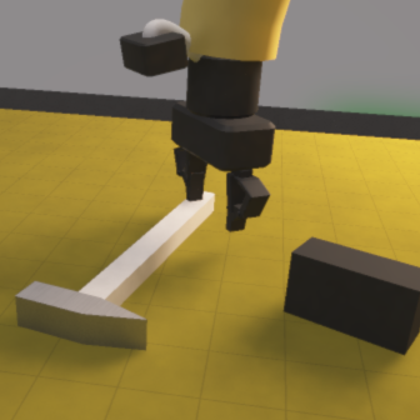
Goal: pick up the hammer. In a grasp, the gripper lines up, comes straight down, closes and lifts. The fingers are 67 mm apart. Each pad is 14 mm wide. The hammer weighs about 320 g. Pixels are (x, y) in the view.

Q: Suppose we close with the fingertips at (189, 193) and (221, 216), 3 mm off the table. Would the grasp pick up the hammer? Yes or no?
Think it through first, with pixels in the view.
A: Way in: clear.
The fingers overlap it by 13 mm from their tips.
They only catch its edge, so the first finger pushes it aside.
Answer: No
